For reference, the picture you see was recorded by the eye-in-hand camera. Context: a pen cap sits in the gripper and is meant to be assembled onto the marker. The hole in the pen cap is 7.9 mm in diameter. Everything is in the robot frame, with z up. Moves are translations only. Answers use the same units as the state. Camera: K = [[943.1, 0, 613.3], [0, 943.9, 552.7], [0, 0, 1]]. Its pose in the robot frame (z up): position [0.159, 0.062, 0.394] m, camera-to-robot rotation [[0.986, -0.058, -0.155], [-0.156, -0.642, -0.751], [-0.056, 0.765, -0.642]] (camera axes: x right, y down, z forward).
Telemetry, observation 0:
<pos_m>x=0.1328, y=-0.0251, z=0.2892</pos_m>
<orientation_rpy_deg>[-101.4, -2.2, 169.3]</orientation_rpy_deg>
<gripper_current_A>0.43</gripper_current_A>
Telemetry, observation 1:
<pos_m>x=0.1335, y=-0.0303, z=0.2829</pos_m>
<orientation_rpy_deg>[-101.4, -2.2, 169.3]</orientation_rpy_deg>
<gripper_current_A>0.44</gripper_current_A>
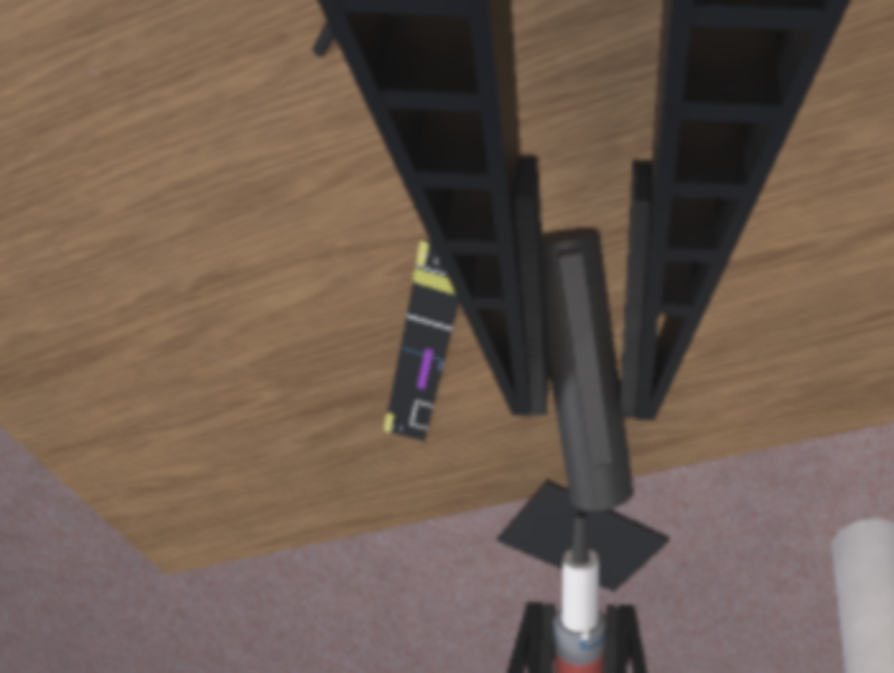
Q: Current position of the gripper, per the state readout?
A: x=0.1335, y=-0.0303, z=0.2829
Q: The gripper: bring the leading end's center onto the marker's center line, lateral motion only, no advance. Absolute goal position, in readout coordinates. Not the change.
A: x=0.1303, y=-0.0295, z=0.2844
